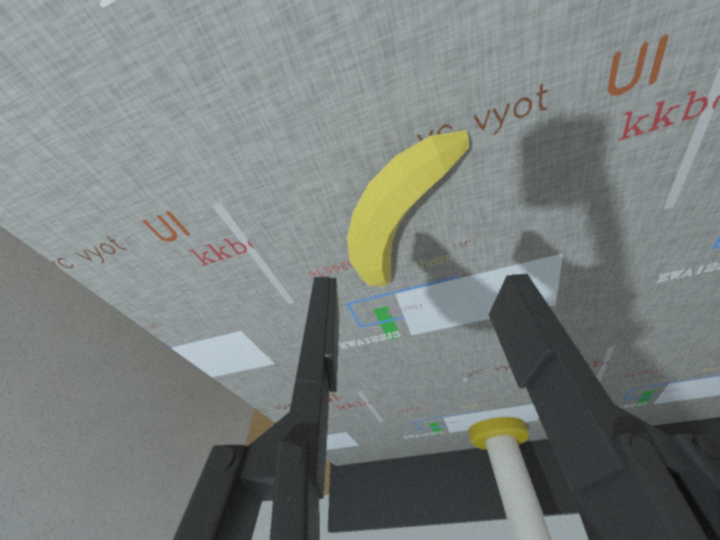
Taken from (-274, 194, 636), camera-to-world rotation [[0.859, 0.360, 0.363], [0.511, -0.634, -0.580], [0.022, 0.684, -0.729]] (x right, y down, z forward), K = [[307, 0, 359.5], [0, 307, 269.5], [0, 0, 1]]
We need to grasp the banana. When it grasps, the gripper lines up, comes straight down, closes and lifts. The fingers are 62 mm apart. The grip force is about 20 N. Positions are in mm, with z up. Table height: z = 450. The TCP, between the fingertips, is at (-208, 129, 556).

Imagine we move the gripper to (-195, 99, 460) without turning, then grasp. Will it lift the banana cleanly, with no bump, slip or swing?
Yes

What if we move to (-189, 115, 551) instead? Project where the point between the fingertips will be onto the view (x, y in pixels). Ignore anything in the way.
(428, 320)

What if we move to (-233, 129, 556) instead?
(361, 273)

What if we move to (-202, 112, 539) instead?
(398, 293)

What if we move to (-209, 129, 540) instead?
(407, 266)
